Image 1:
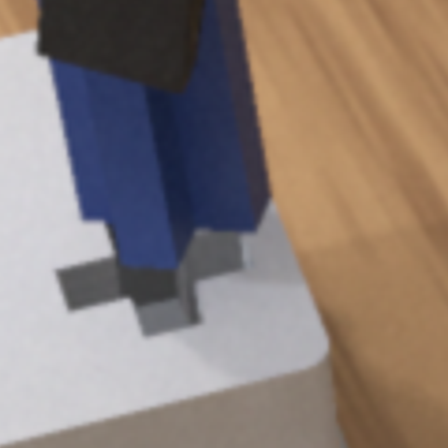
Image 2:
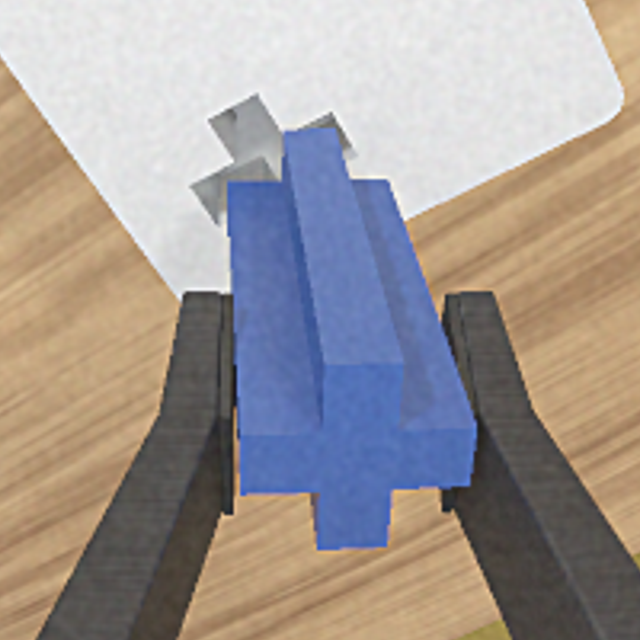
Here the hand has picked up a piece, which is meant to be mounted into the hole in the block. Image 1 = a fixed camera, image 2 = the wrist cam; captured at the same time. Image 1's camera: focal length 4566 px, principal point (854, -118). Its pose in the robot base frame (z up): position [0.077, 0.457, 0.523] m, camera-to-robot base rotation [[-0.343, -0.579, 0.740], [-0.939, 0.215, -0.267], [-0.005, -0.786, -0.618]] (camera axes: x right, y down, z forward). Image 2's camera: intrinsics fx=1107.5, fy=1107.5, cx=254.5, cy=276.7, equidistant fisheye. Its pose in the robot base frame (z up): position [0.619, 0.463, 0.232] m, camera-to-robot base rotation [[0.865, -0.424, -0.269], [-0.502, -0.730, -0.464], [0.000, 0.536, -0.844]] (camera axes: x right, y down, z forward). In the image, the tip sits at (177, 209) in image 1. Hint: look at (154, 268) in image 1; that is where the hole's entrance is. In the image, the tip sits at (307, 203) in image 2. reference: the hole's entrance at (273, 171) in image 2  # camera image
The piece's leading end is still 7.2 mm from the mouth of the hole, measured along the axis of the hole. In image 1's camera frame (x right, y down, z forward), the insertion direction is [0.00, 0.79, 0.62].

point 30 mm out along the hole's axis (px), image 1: (134, 115)
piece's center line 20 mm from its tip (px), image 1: (156, 102)
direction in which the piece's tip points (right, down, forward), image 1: [0.06, 0.82, 0.57]
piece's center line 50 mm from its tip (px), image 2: (340, 368)
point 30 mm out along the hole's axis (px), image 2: (276, 262)
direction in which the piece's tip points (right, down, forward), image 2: [-0.04, -0.48, 0.88]
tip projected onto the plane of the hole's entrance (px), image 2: (305, 183)
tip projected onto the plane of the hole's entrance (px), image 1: (181, 244)

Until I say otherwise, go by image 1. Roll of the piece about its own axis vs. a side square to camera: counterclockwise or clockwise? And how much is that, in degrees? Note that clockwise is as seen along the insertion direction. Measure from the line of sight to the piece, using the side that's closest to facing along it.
clockwise, 24°

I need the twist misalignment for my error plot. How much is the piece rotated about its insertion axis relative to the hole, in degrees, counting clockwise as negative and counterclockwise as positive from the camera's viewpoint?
-30°

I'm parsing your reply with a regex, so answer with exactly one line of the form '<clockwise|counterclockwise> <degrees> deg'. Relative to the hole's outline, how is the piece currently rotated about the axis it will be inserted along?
clockwise 30 deg

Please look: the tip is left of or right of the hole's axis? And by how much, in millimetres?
right, 4 mm

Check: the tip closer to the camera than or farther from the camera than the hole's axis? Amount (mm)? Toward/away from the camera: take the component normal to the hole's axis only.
farther, 4 mm

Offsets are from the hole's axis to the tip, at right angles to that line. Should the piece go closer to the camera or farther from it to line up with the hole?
Closer

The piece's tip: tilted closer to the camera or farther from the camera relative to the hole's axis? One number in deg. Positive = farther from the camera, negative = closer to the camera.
-4

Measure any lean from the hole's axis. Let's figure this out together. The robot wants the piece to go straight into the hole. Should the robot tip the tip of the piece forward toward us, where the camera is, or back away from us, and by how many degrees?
Back away from us, 4 degrees.

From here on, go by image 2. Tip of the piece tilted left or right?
Left

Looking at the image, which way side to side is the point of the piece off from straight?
Left
